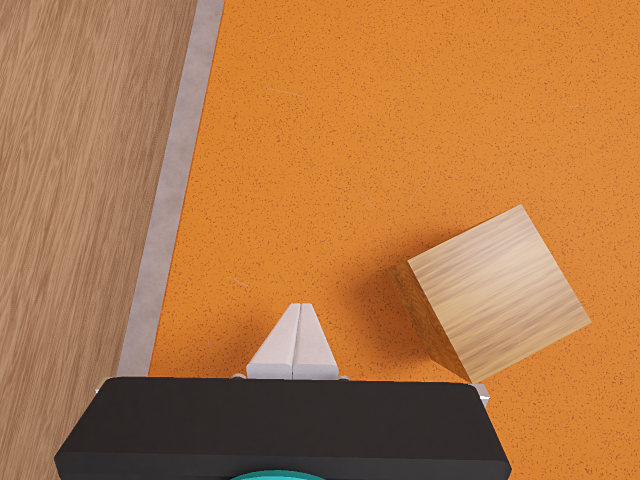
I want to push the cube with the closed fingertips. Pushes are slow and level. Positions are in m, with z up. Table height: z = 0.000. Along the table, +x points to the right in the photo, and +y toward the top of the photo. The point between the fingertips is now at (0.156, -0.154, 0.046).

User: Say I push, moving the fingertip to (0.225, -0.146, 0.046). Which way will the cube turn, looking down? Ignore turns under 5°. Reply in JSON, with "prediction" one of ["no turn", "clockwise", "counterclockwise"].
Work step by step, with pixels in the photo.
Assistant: The push goes from (301, 313) to (447, 295).
In the photo, it goes mostly right.
The center of mass is at (470, 291). Projected to the push's height, it's at (484, 291).
The push's line passes through the center of mass.
Pushing right, through the center of mass, slides it with almost no turn.
Answer: {"prediction": "no turn"}

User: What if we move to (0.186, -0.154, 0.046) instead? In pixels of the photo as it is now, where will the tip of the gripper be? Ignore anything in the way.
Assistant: (366, 313)

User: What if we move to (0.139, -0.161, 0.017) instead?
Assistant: (274, 322)
